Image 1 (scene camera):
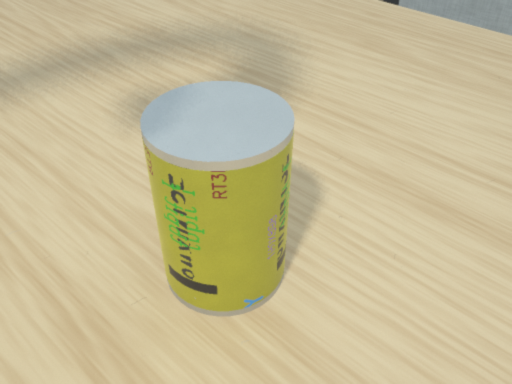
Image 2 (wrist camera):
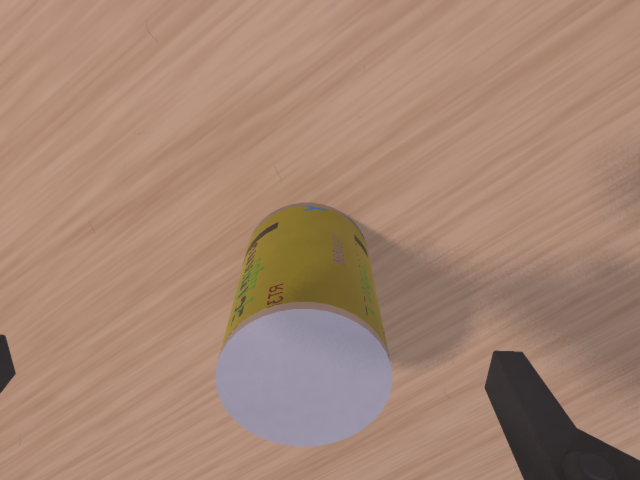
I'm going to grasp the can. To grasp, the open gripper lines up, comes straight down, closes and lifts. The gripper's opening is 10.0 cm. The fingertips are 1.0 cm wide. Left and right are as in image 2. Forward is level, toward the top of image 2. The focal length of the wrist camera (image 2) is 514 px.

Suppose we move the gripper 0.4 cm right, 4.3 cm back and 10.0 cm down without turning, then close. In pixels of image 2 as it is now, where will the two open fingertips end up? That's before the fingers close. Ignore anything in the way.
[173, 283] and [411, 292]

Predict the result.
It slips out as the fingers close.
